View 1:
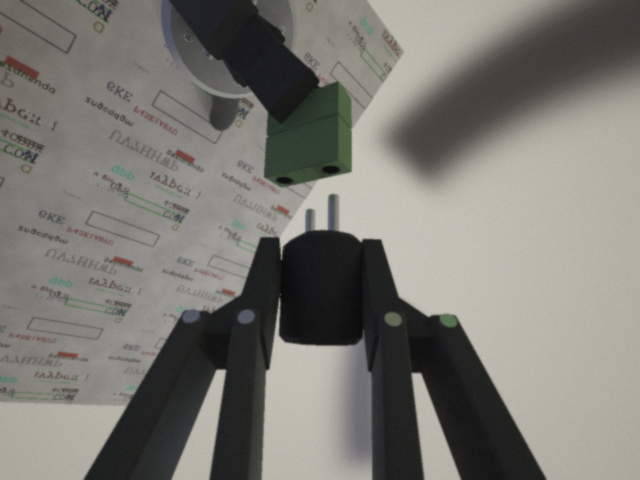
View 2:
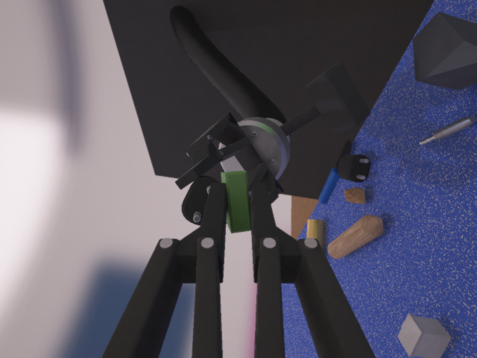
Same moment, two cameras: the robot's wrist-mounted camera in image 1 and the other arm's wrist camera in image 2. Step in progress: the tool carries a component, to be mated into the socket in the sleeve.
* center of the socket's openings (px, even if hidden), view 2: (232, 195)
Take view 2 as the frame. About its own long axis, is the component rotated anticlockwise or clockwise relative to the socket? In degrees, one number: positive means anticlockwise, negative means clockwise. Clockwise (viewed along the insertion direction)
32
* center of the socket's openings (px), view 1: (306, 175)
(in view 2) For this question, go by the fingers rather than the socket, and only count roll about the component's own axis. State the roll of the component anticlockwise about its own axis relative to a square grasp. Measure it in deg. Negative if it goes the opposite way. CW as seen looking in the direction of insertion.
-28
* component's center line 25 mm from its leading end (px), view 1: (320, 265)
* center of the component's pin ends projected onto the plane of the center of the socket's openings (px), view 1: (321, 194)
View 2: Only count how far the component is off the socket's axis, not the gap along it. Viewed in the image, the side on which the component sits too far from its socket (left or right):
Left
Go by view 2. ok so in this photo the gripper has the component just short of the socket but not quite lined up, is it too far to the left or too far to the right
too far to the left
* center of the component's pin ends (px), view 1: (321, 203)
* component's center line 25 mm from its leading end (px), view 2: (203, 200)
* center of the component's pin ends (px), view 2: (203, 204)
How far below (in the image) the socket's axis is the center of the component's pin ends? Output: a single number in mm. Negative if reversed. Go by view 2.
5.7
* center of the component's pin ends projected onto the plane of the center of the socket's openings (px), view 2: (203, 205)
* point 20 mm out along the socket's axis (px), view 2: (228, 192)
